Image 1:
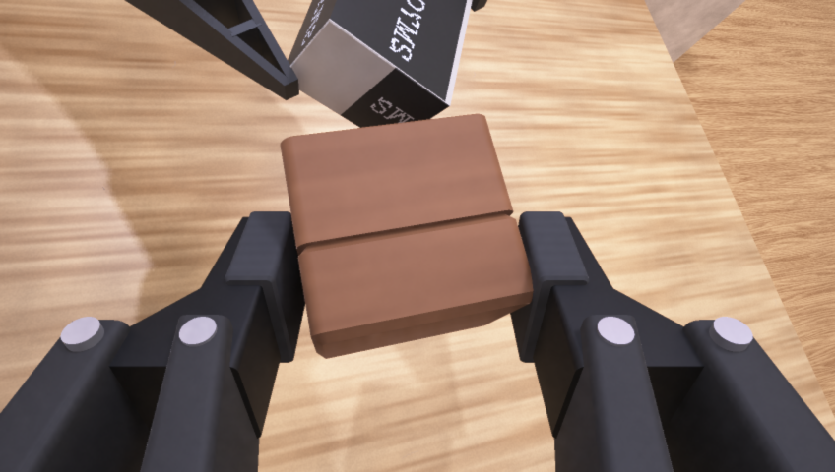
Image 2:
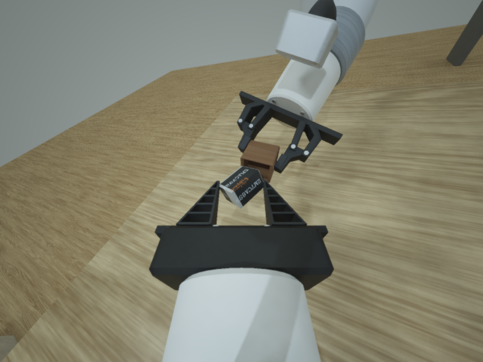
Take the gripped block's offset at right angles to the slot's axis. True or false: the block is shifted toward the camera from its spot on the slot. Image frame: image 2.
True

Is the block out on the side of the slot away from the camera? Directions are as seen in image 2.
No

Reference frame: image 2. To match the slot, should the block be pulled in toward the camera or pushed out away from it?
Pushed out

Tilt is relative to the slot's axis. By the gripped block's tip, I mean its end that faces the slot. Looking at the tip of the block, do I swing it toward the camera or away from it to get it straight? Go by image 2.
Away

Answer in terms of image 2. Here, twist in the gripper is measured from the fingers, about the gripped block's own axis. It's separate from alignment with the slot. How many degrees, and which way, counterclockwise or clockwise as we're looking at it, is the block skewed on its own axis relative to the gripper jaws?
35 degrees counterclockwise

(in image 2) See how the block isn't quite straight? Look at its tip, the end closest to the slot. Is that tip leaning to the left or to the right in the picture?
Right

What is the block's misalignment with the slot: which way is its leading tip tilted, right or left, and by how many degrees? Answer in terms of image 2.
Right, 22 degrees

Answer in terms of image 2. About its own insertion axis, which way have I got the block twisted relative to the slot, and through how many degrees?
Counterclockwise, through 30 degrees.

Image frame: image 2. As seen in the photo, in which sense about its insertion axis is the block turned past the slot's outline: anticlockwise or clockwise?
anticlockwise

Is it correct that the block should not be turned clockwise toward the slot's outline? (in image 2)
No
